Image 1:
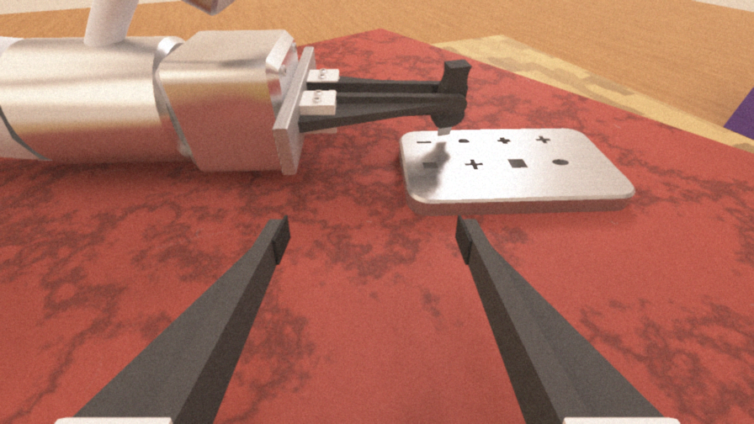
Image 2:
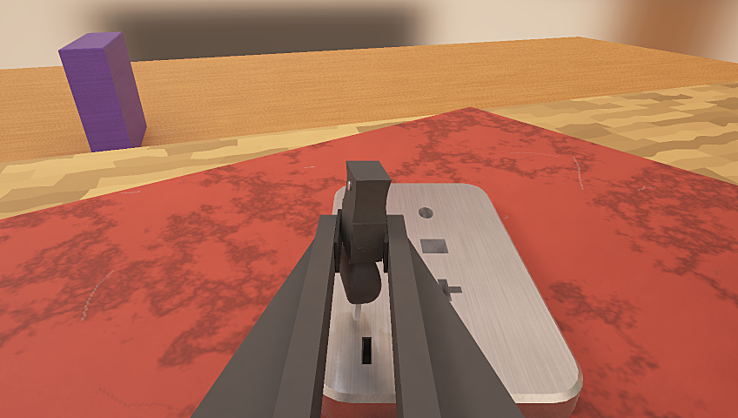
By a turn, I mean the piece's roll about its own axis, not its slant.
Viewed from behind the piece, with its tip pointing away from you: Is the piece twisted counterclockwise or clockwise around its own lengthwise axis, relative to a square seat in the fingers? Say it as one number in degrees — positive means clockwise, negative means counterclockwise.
-13.4
